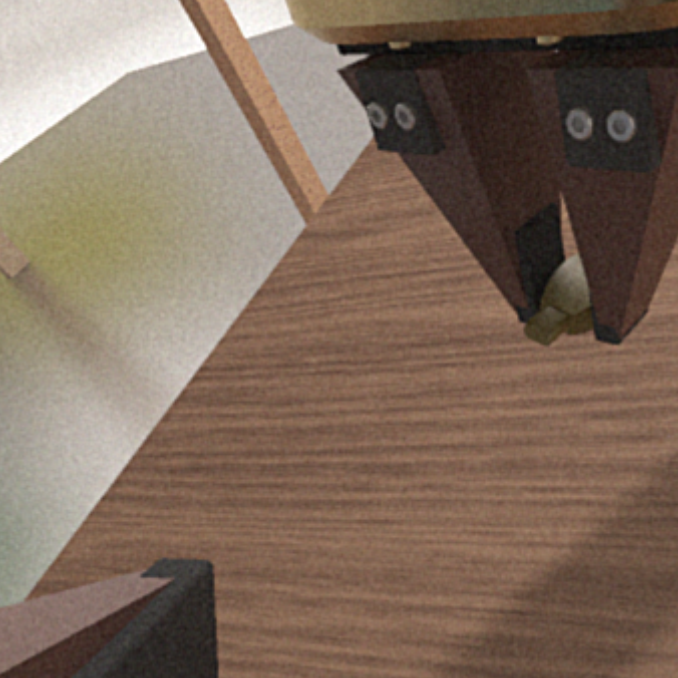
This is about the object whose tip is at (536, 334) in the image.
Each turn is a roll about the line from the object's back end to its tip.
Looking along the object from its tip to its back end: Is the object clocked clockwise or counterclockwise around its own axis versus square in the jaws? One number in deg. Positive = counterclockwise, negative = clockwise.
-14
